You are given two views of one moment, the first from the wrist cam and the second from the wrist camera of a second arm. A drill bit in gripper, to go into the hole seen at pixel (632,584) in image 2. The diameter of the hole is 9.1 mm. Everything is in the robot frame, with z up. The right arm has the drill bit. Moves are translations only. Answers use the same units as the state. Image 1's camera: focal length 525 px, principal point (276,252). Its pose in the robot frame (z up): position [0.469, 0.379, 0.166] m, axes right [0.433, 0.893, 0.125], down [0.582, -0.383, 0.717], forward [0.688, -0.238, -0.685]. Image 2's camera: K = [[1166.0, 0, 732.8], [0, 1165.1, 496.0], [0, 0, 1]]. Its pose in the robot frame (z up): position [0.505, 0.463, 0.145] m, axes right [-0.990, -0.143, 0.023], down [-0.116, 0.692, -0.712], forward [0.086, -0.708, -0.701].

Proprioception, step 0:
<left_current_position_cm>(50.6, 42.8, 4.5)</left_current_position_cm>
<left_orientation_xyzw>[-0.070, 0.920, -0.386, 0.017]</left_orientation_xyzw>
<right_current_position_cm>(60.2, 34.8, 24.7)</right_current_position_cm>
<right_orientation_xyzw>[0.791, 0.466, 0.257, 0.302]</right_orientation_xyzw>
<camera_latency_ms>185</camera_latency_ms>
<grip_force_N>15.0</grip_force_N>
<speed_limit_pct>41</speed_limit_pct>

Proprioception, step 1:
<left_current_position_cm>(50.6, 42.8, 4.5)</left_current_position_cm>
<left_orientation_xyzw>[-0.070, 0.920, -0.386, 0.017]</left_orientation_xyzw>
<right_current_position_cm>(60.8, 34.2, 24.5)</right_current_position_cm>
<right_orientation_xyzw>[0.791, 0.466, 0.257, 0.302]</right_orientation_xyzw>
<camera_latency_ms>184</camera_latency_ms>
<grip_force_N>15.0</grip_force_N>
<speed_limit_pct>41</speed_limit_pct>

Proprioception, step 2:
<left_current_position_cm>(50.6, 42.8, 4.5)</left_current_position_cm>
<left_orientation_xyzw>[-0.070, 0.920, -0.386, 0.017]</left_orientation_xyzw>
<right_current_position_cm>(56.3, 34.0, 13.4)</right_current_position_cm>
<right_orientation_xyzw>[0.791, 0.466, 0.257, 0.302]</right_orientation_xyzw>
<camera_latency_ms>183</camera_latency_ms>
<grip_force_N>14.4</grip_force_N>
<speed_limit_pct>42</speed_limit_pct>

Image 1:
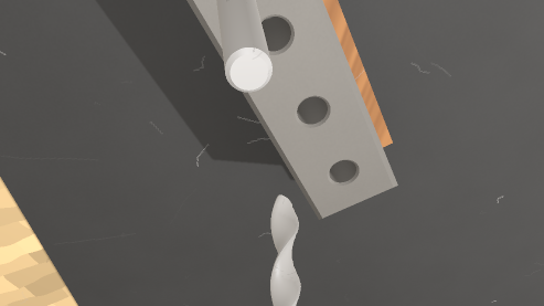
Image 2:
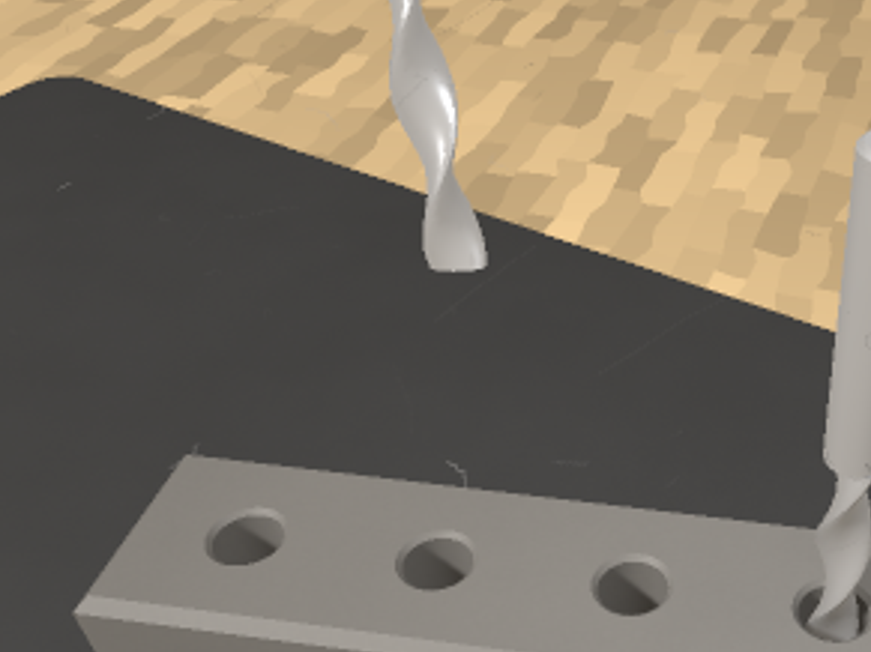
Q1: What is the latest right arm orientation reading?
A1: [0.791, 0.466, 0.257, 0.302]

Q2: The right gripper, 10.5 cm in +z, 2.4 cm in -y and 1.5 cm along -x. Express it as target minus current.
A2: (-1.5, -2.4, 10.5)

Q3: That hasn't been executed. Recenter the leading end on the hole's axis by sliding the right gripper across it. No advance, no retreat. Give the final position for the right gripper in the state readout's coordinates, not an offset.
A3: (54.1, 35.3, 13.4)
